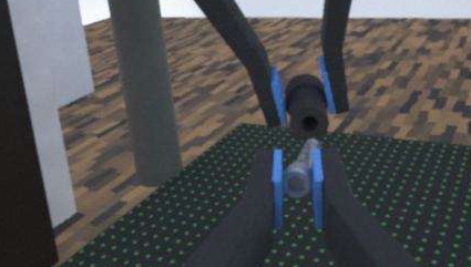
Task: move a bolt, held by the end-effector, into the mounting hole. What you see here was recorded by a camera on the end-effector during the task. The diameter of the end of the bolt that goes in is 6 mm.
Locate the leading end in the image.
(312, 146)

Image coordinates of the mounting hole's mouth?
(309, 124)

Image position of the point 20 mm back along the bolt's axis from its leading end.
(303, 168)

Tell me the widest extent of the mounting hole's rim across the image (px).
17

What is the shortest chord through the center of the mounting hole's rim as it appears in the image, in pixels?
16

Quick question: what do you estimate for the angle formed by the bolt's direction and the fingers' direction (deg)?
13

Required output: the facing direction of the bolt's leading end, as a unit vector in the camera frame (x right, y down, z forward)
[0.18, -0.11, 0.98]

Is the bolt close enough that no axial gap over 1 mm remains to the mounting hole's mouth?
No

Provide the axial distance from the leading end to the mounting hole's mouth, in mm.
12.2

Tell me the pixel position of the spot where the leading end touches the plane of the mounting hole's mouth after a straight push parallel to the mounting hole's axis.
(310, 131)

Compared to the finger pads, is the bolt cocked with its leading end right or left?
Right

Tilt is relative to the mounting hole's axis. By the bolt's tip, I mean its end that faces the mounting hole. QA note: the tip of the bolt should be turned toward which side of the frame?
Left

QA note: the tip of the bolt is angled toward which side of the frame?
Right

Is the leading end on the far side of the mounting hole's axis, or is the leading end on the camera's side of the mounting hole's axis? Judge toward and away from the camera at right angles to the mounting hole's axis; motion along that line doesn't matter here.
Far side

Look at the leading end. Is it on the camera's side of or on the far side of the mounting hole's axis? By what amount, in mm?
3.1 mm to the far side

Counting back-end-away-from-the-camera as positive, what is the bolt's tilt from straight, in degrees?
-8 degrees
